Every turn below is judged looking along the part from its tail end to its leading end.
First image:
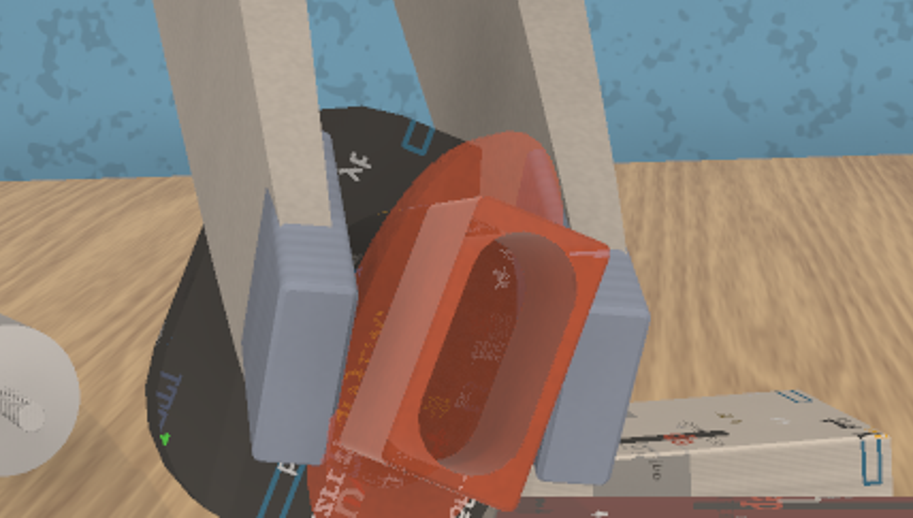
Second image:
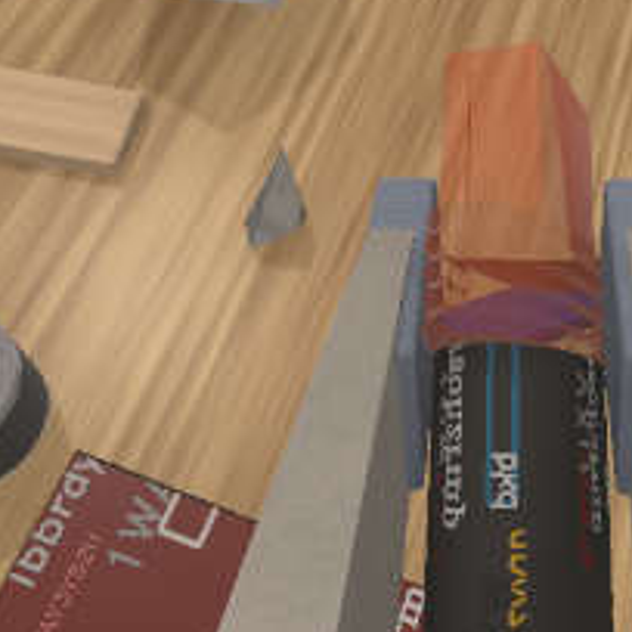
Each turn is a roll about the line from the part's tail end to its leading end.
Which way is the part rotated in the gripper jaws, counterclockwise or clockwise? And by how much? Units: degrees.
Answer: 17.5° counterclockwise
